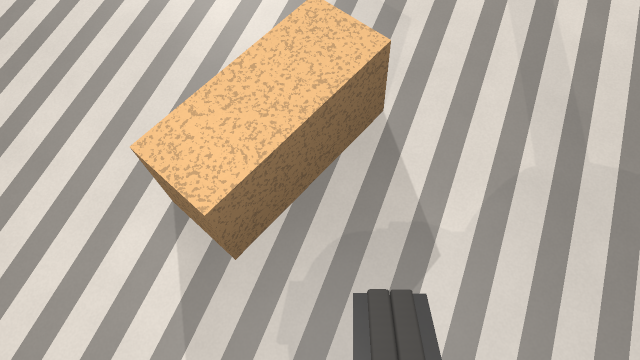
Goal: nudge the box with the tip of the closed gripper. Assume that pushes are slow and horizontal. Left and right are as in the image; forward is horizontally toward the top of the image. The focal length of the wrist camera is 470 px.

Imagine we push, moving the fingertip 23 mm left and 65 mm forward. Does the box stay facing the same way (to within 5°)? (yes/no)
no

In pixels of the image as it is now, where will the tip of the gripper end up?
(302, 111)

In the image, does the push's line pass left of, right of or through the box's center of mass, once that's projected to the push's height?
Right of it
